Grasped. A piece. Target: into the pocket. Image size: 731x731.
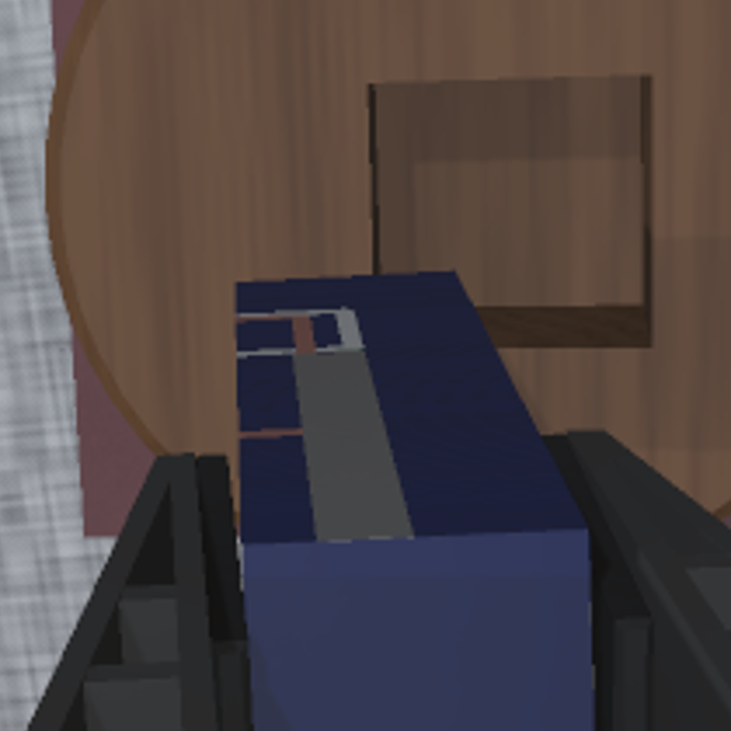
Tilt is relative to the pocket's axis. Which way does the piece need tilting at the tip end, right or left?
Right

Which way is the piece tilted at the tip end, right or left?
Left

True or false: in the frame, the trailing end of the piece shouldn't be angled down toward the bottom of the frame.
False

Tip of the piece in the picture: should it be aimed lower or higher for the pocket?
higher

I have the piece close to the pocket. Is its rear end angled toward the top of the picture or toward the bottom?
Top

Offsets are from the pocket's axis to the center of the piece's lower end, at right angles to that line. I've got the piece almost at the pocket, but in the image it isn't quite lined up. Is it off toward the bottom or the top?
bottom

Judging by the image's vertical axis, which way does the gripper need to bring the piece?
Up

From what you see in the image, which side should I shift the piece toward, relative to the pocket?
The right

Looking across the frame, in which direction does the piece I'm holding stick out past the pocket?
To the left.

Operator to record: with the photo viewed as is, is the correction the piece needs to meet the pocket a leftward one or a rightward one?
Rightward
